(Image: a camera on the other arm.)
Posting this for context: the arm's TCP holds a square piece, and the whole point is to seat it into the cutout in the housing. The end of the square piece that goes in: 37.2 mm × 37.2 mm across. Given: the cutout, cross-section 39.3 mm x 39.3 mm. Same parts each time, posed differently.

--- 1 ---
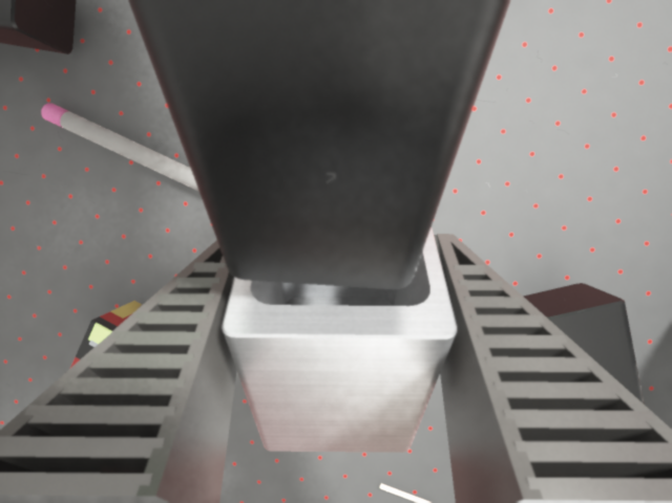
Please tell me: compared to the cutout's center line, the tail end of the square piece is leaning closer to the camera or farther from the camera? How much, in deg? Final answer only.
closer, 9.4°
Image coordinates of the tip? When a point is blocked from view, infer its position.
[325, 215]
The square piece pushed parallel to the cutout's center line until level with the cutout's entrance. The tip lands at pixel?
[326, 247]

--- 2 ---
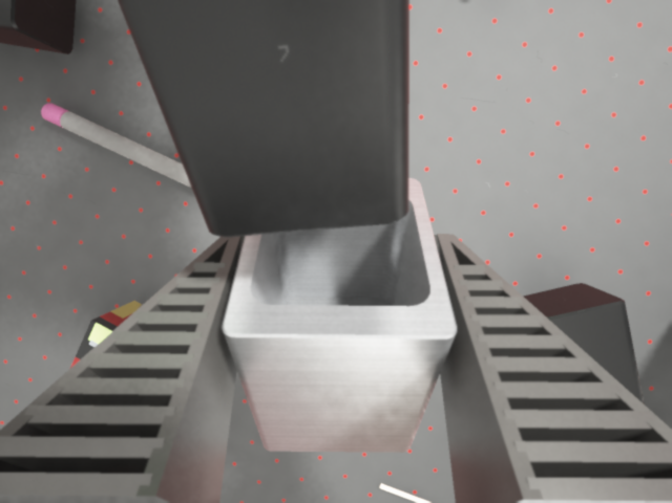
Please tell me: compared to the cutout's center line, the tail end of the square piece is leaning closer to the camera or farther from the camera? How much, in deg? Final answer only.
farther, 6.2°
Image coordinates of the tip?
[312, 182]
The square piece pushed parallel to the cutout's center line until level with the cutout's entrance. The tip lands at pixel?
[315, 241]

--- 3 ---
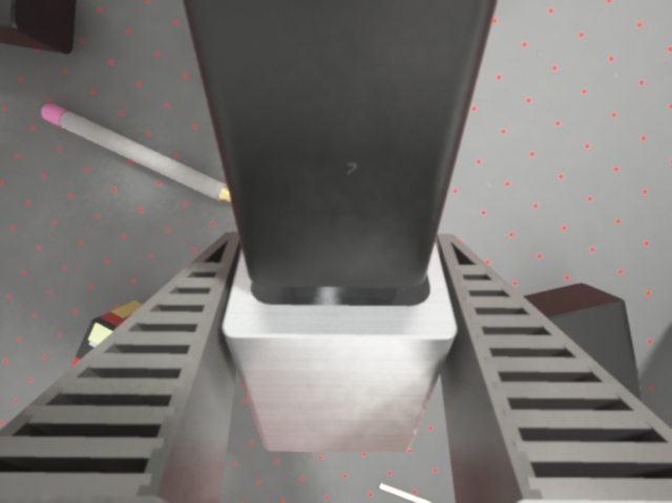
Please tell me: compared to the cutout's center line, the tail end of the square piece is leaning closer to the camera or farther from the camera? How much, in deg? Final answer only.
closer, 0.6°
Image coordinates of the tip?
[337, 229]
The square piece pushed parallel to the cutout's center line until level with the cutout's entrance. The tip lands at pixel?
[337, 242]

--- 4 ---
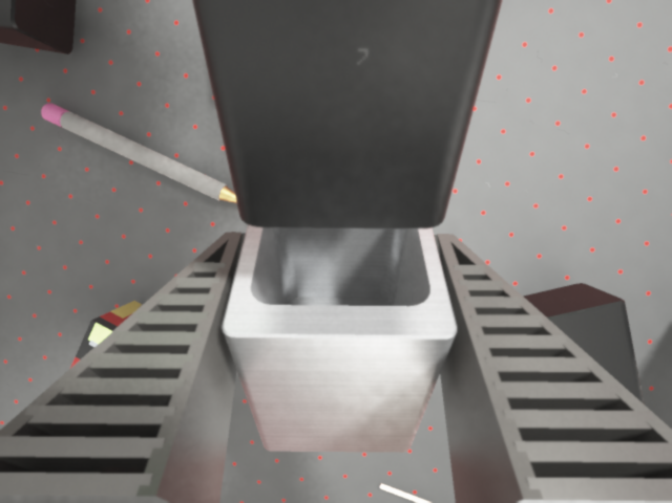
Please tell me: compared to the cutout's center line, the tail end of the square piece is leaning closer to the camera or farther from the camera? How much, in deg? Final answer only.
0.0°
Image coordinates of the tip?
[341, 173]
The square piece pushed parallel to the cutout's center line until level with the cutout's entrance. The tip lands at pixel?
[340, 241]

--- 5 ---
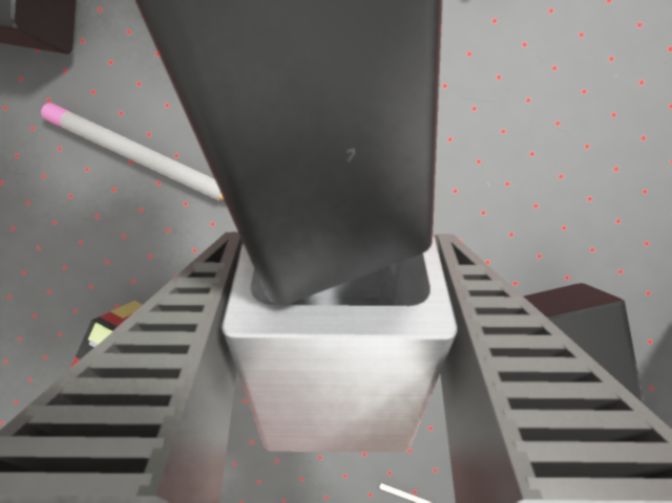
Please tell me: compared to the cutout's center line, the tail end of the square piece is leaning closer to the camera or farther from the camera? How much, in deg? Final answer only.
closer, 0.7°
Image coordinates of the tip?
[329, 227]
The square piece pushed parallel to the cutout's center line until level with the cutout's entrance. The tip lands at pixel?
[329, 240]

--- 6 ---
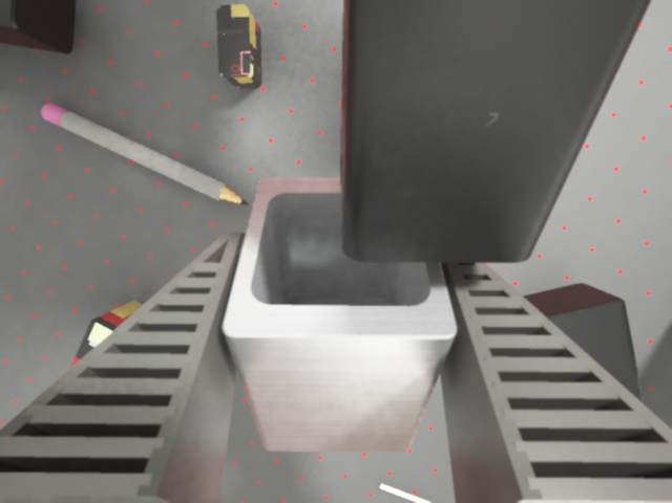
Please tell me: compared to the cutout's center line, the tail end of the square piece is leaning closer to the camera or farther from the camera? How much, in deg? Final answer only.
farther, 2.6°
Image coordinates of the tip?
[422, 208]
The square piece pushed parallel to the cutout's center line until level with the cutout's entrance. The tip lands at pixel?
[416, 241]

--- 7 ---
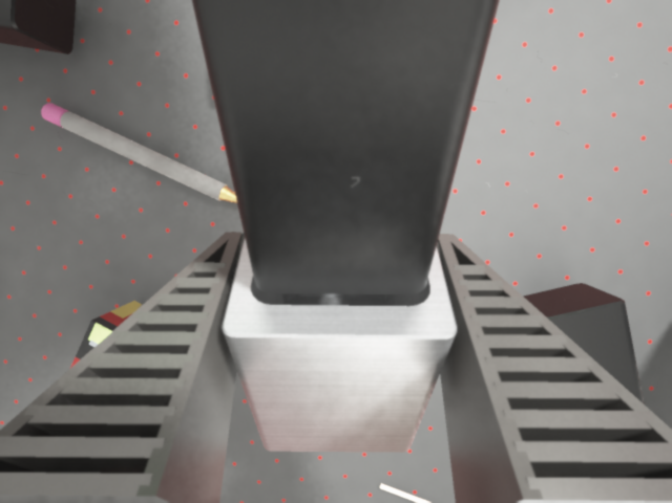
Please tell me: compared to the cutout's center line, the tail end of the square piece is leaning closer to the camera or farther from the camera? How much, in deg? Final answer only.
0.0°
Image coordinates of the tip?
[340, 237]
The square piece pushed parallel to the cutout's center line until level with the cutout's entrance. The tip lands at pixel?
[340, 239]
